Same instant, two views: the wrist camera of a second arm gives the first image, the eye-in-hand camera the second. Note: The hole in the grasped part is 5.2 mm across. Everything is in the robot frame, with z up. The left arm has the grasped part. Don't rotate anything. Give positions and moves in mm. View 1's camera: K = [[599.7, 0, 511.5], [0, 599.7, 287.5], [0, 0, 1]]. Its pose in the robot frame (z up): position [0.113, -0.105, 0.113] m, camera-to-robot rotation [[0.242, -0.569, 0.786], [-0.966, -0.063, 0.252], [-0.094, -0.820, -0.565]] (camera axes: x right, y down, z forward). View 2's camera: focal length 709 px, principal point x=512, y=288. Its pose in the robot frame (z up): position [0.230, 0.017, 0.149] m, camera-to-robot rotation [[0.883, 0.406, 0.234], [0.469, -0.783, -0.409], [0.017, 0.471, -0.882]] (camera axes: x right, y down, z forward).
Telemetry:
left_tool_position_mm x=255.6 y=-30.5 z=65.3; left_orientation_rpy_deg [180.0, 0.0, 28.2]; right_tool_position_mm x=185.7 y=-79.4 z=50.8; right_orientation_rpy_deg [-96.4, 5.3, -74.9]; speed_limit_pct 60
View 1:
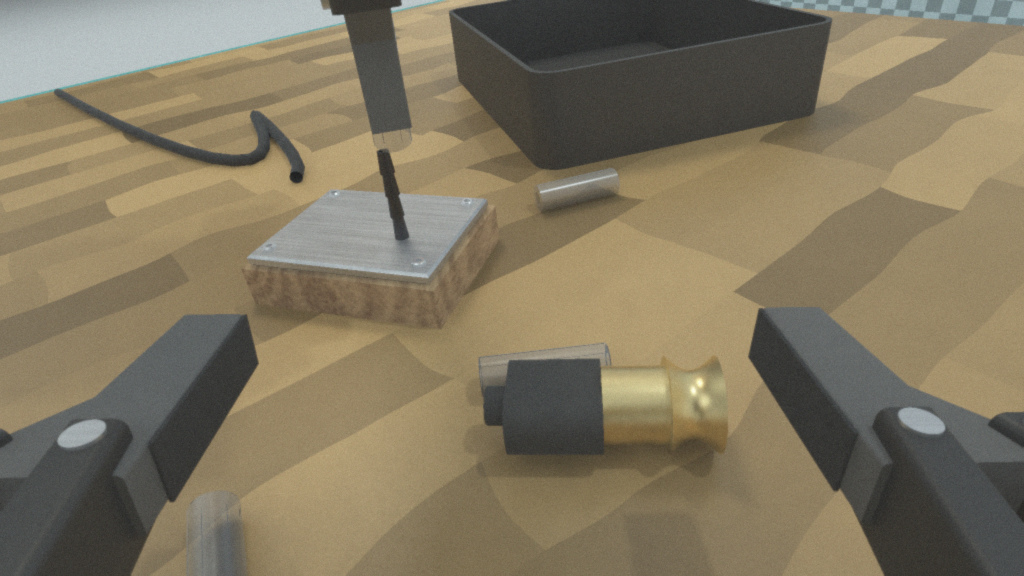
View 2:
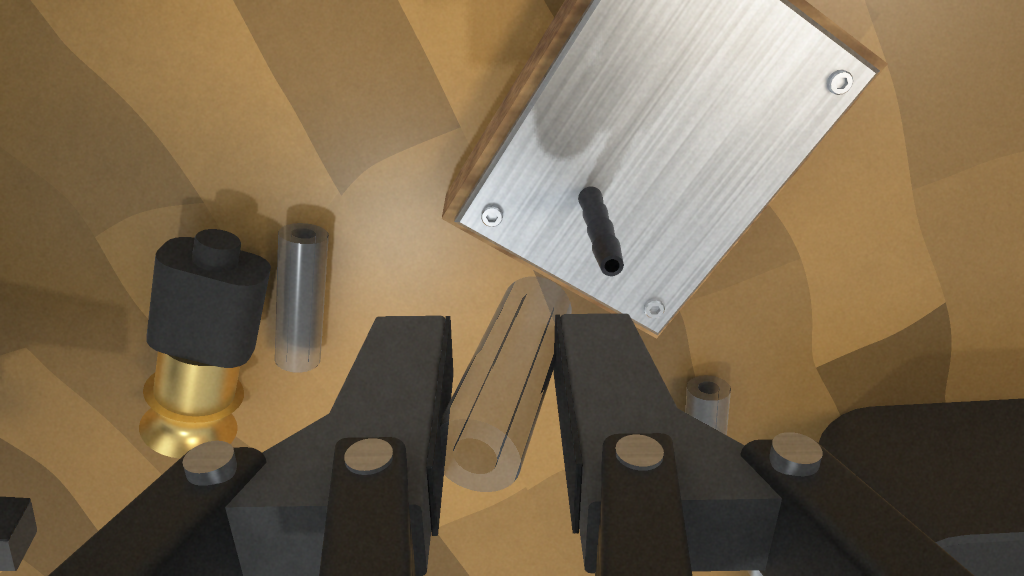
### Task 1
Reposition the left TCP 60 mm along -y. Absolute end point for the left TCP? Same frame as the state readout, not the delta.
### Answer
x=255.6 y=-90.5 z=65.3
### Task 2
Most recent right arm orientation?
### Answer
[-96.4, 5.3, -74.9]
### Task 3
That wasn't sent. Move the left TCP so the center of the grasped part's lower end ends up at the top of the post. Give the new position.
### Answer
x=264.6 y=-21.7 z=58.8
